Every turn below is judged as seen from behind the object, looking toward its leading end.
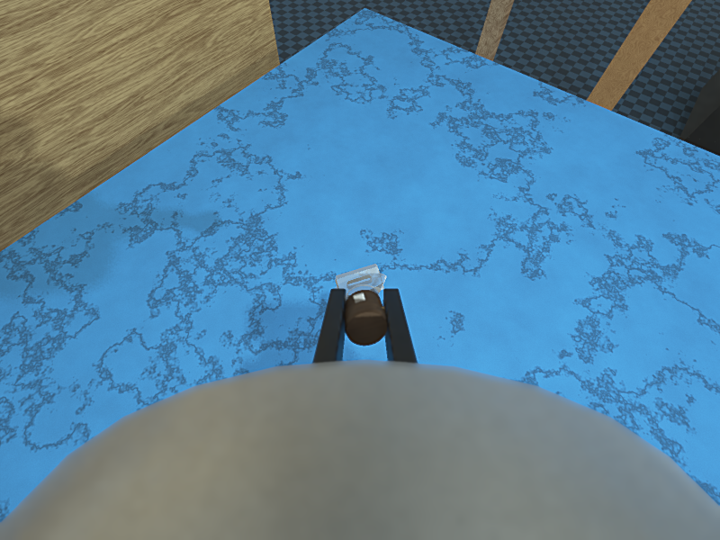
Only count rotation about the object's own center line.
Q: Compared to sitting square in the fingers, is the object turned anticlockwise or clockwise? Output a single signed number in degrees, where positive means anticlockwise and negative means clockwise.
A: 16
